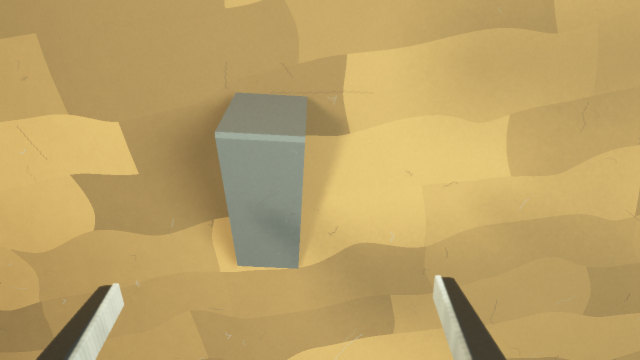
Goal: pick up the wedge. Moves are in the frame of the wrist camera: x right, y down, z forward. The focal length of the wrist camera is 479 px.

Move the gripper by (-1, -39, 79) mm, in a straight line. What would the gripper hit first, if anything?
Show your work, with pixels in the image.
Path of the gripper's tip: (277, 289) to (293, 142)
Height above the table: 96 mm to 7 mm
Nothing is in the way.
Answer: Nothing

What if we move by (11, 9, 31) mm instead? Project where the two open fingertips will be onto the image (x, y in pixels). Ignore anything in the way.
(206, 297) and (447, 292)

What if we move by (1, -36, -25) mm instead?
(66, 117) and (474, 107)

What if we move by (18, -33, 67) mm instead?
(249, 158) and (440, 153)
